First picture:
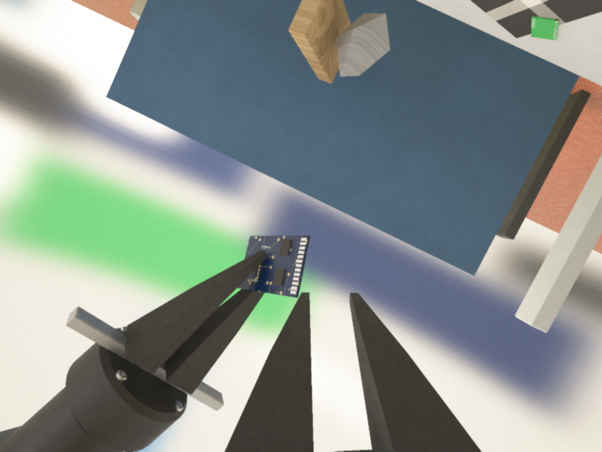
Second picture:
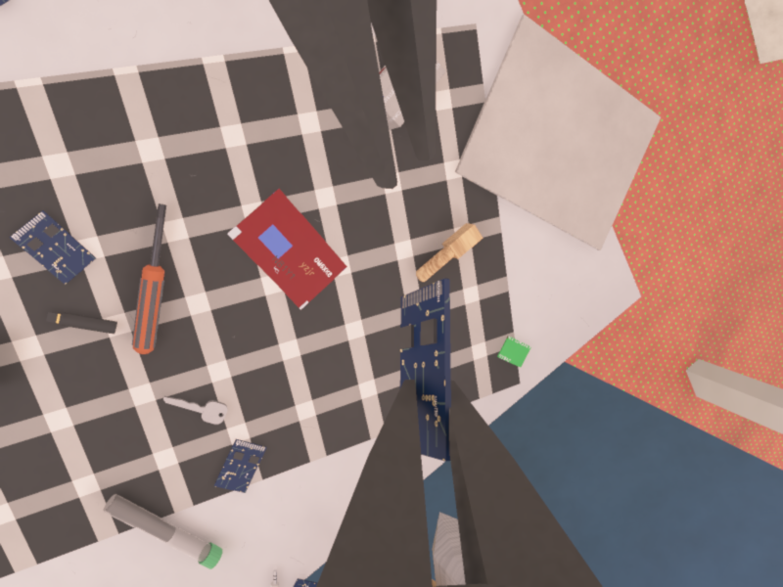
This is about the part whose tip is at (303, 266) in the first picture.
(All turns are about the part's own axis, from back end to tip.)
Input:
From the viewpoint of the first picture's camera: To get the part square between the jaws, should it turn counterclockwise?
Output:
no

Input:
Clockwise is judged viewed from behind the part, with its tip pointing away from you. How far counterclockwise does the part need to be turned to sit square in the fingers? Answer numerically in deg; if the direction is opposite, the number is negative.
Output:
23

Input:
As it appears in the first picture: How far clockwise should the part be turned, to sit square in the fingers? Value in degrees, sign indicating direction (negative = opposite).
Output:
23

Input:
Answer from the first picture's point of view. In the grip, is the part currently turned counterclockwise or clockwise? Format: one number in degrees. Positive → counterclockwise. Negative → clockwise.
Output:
23
